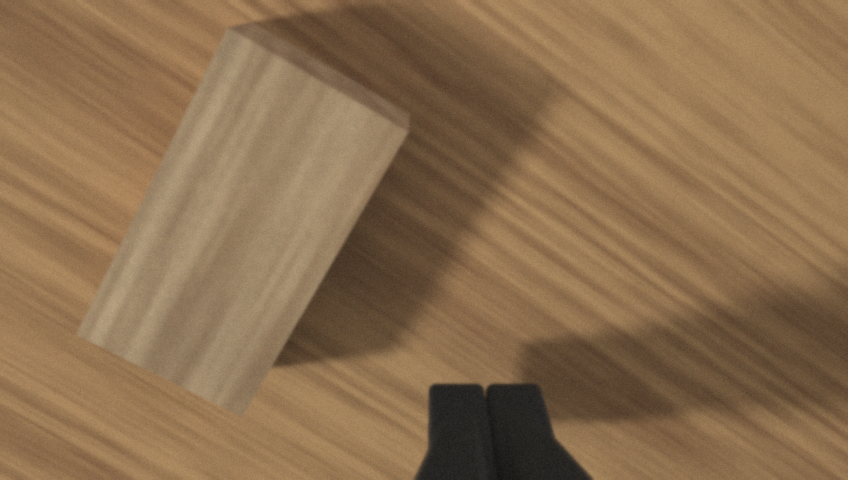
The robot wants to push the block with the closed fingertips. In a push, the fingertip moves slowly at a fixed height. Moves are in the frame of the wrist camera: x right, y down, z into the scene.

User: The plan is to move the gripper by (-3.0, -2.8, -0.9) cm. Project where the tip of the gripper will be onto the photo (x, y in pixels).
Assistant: (277, 246)

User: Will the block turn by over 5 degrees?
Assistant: No.
